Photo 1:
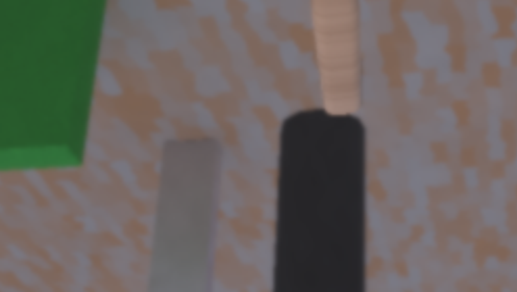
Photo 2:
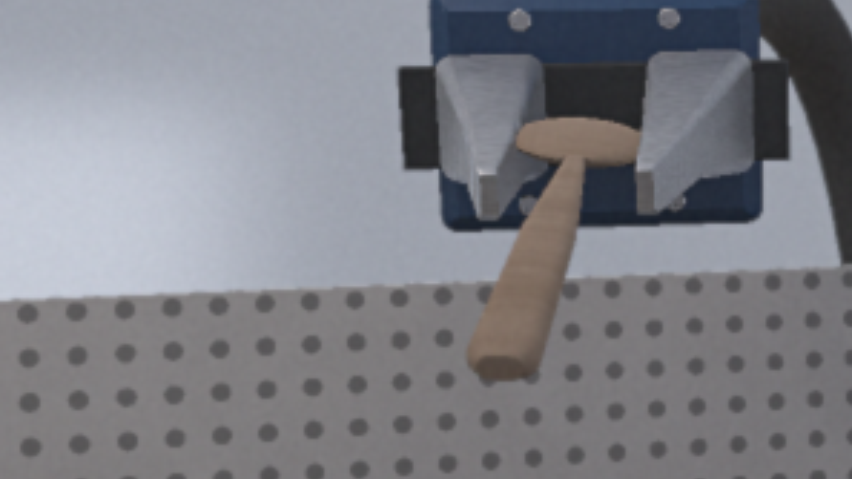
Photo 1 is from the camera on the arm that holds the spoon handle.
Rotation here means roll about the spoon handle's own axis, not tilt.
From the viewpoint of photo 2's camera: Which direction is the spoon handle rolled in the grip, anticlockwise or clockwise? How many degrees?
Clockwise, 6.5 degrees

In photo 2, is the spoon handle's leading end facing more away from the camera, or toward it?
Toward
